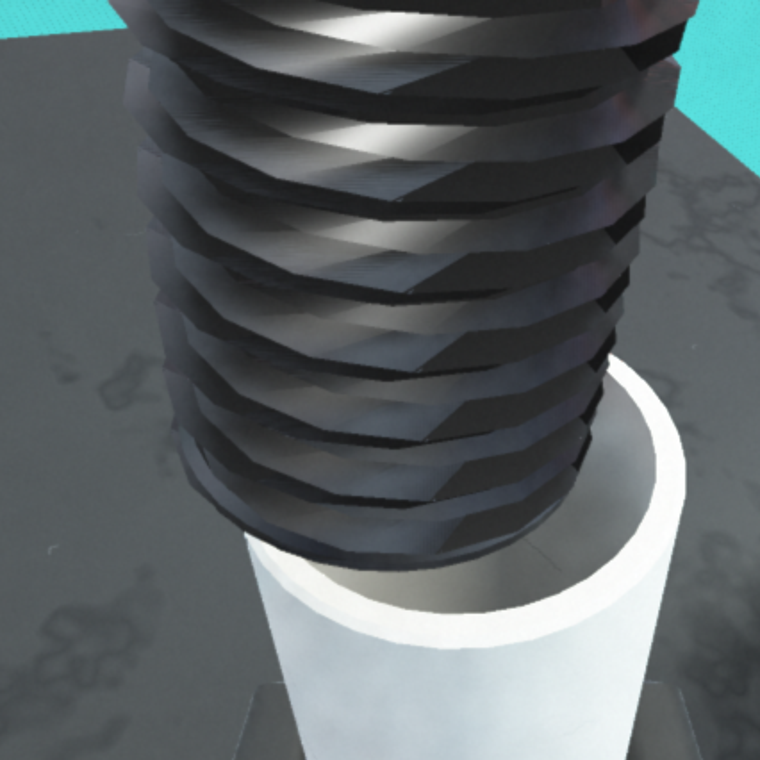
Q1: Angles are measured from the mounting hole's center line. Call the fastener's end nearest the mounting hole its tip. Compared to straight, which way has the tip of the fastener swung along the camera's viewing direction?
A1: Toward the camera

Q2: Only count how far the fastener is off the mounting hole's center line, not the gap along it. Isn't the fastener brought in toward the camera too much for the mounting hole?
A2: Yes

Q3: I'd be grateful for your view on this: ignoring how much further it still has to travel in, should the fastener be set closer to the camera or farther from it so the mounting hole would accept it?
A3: farther

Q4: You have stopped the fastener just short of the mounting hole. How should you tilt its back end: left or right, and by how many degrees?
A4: Left, 6°

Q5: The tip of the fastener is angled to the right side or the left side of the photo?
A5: It is angled to the left side.

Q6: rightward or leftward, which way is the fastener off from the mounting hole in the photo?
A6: leftward

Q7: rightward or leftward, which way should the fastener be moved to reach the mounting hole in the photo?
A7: rightward

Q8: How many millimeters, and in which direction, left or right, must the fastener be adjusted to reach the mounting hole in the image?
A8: 3.6 mm, right
